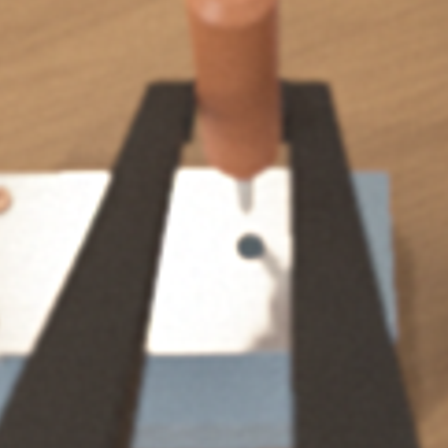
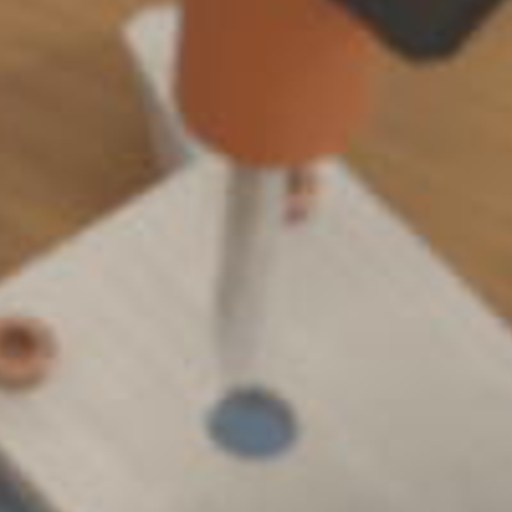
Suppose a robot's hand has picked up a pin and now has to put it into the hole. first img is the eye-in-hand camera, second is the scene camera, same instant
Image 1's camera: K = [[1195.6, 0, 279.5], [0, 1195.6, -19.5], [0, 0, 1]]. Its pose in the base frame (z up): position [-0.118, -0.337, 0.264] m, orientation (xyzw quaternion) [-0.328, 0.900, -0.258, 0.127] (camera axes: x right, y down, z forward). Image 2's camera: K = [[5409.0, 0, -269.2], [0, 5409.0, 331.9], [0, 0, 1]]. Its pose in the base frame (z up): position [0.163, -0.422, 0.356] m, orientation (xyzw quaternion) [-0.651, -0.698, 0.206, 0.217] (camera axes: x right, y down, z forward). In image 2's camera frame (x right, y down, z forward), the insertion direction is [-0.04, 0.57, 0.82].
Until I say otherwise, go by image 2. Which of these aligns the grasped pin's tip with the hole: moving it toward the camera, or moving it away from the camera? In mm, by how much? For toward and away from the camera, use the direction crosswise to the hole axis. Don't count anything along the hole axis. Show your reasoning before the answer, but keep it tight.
Image 2: lower end at (231, 386), hole at (251, 421)
Image 1: lower end at (246, 216), hole at (250, 246)
Let g be the gap along the axis, d the offset away from image 2's camera, and s the offset to the right in image 2
s ≈ -1.9 mm
In image 2 it looks 2.1 mm out along the axis: 0.57 g + 0.82 d = 2.1
In image 1 it looks 5.4 mm out along the axis: 0.36 g - 0.83 d - 0.43 s = 5.4
Solving: g = 7.2 mm, d = -2.4 mm
Answer: Away, 2.4 mm
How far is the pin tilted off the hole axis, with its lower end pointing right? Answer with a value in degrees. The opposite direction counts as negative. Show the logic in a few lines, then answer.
Lower end at (231, 386)
30 mm back along its center line: (267, 103)
If it were straight, that would be at (283, 122)
The difference has a component of 19.7 px left
At about 15.71 px/mm, that's 19.7 / 15.71 = 1.3 mm
Its top leans asin(1.3 / 30) = 2° that way, so its lower end points right
Answer: 2
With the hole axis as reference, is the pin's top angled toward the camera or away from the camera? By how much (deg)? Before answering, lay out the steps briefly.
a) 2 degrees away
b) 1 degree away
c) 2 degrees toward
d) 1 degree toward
Lower end at (231, 386)
30 mm back along its center line: (267, 103)
If it were straight, that would be at (283, 122)
The difference has a component of 15.7 px away from the camera
At about 12.37 px/mm, that's 15.7 / 12.37 = 1.3 mm
Its top leans asin(1.3 / 30) = 2° that way, so its lower end points toward the camera
Answer: a
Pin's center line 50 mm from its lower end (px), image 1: (238, 93)
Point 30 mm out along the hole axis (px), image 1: (236, 182)
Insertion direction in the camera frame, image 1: [0.06, 0.55, 0.84]
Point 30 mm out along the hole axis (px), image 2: (304, 164)
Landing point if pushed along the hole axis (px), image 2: (219, 444)
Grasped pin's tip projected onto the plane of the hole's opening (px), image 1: (249, 230)
